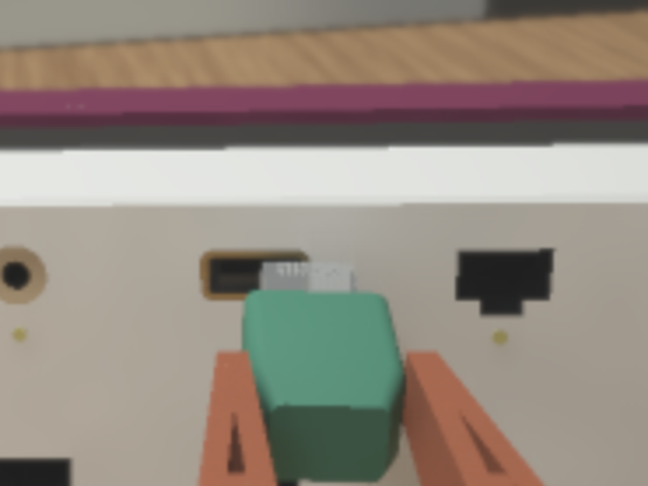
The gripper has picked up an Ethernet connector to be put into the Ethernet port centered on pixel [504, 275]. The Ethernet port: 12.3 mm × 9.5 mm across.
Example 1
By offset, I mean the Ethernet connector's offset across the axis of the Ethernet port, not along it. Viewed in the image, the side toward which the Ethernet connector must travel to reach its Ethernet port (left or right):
Right

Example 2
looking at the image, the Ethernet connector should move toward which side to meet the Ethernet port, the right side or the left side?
the right side

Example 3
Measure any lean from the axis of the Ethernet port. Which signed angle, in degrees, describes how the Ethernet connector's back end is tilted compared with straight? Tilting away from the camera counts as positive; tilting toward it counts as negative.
+6°

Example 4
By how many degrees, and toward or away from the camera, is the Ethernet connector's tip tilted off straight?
6 degrees, toward the camera.

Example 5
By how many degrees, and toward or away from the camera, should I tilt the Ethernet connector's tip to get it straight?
6 degrees, away from the camera.

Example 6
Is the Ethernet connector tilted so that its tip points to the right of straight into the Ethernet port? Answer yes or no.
no
